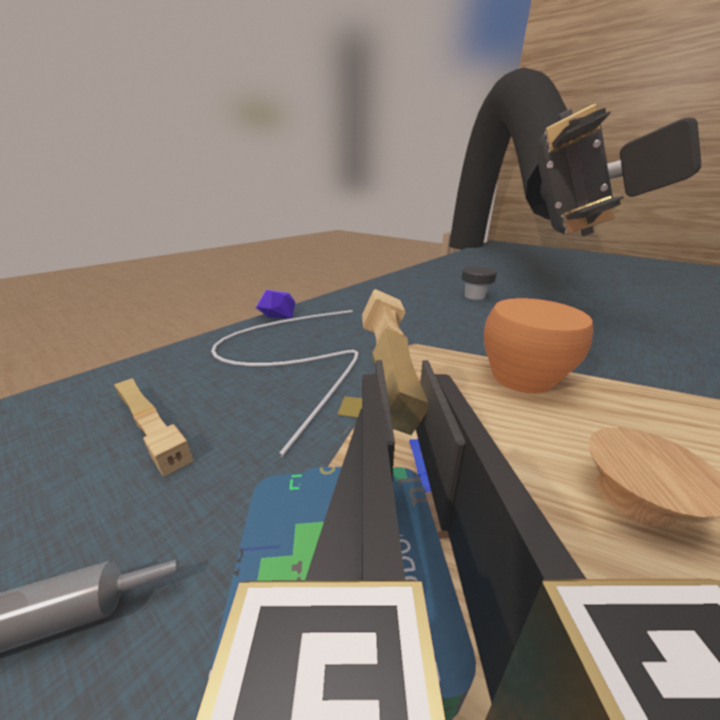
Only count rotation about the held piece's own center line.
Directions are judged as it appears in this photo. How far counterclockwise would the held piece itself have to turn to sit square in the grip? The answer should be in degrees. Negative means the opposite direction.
24
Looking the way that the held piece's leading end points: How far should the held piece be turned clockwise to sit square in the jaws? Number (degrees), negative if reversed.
-24
